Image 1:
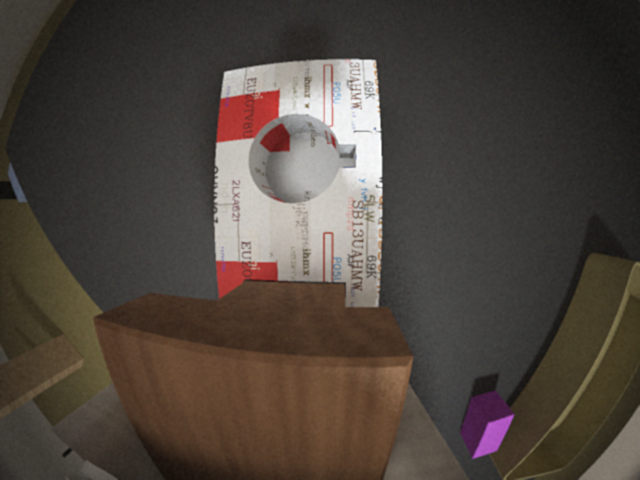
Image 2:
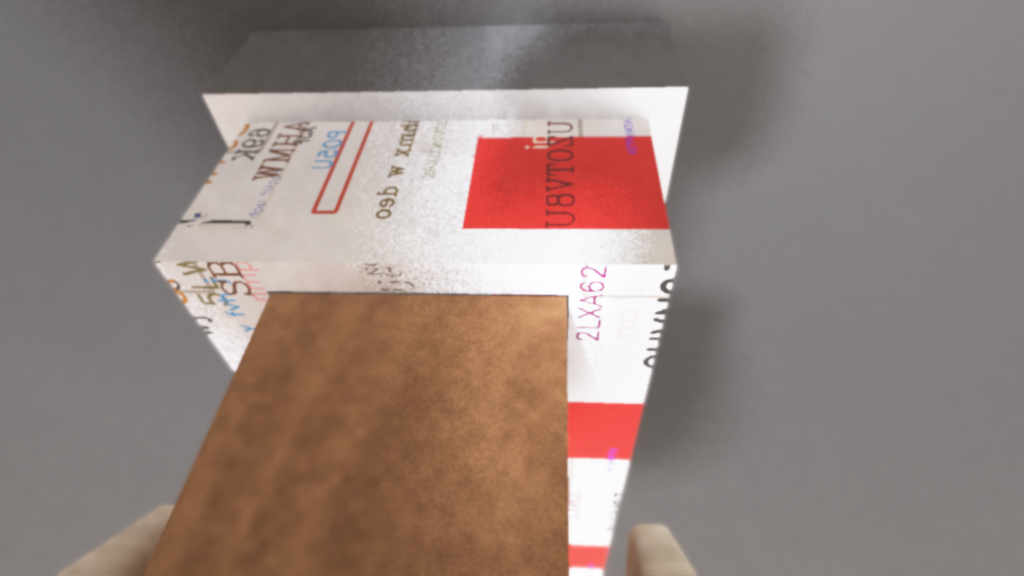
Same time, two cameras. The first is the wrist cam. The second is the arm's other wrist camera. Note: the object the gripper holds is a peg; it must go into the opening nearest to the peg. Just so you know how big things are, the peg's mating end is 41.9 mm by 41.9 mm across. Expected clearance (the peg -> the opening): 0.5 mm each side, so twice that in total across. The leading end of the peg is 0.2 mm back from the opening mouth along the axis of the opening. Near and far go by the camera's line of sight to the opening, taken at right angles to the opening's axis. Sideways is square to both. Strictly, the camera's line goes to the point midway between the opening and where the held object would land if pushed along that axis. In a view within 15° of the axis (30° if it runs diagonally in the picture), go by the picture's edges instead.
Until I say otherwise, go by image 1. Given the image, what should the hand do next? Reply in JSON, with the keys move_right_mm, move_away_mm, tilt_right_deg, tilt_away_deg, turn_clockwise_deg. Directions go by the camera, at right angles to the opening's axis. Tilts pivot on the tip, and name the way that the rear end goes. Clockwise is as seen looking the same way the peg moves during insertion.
{"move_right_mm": 0.0, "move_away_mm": -0.2, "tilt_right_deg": 0, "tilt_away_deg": 0, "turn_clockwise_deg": 0}
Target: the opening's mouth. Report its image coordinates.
x=294, y=328
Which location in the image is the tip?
x=294, y=329
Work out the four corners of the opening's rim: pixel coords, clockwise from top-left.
x=244, y=278, x=346, y=282, x=343, y=370, x=252, y=364
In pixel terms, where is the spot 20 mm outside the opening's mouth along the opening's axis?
x=285, y=351
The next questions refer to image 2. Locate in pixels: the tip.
x=437, y=377
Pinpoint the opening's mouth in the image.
x=437, y=377
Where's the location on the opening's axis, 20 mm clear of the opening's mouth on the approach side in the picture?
x=417, y=495
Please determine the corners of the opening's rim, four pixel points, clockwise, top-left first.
x=266, y=290, x=569, y=294, x=563, y=440, x=346, y=434
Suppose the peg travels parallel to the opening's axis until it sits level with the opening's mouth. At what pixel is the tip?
x=437, y=376
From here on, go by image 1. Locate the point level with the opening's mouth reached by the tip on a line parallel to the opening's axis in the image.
x=294, y=328
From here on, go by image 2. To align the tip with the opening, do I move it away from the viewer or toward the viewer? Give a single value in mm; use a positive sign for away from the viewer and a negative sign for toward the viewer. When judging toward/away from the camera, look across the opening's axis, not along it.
0.2
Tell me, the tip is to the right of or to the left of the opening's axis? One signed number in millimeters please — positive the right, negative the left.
0.0
